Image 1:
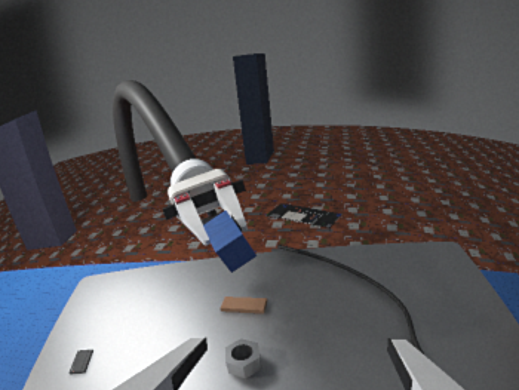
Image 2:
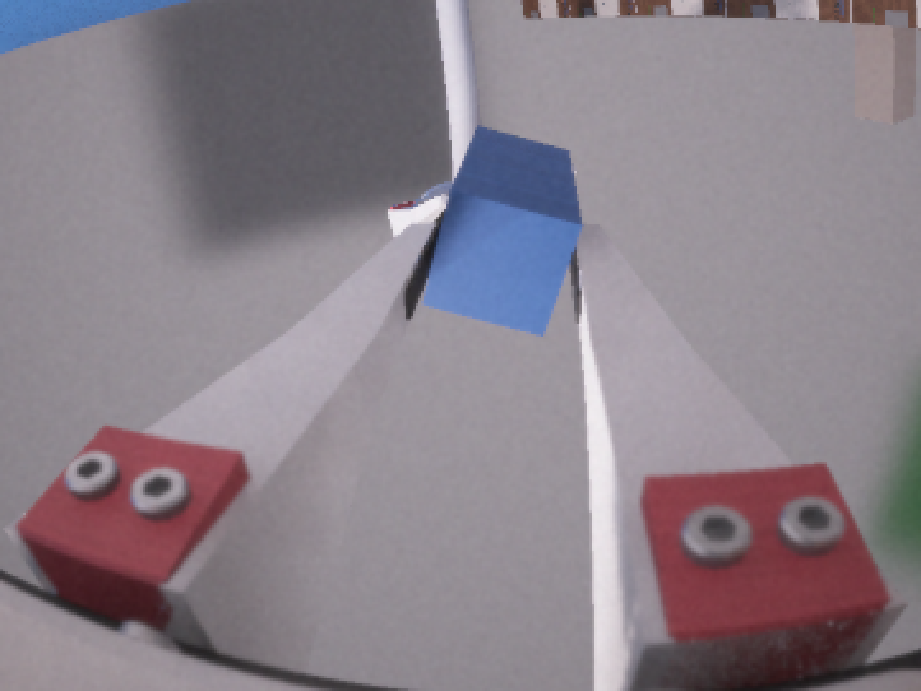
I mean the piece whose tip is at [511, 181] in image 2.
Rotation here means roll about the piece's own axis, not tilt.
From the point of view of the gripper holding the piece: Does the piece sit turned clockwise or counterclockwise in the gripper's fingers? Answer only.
Clockwise
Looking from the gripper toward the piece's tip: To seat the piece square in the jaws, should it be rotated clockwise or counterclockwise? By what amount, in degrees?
Counterclockwise, 16 degrees
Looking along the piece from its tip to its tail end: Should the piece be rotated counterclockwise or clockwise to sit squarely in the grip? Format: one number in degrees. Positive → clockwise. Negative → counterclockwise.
16
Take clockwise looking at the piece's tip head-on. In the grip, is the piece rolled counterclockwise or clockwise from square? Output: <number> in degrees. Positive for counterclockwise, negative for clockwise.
16
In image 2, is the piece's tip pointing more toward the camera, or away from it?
Away
